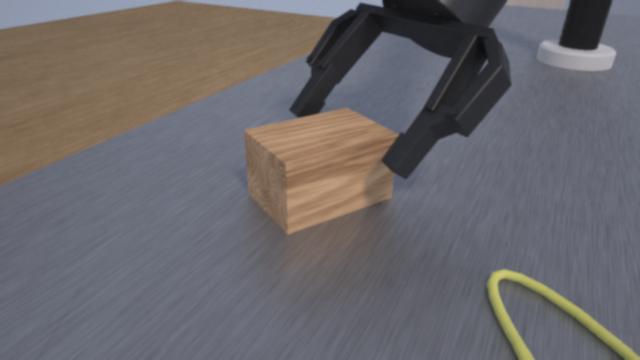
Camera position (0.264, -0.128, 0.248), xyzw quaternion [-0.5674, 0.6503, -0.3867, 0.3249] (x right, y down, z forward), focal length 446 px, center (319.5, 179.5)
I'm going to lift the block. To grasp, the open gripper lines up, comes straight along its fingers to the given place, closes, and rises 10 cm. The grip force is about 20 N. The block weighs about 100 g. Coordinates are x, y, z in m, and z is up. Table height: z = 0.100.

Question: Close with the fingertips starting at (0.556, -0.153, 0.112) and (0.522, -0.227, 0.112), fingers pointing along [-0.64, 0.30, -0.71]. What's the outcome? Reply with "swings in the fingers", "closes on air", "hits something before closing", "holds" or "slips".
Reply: slips

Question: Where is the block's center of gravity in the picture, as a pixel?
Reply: (320, 165)
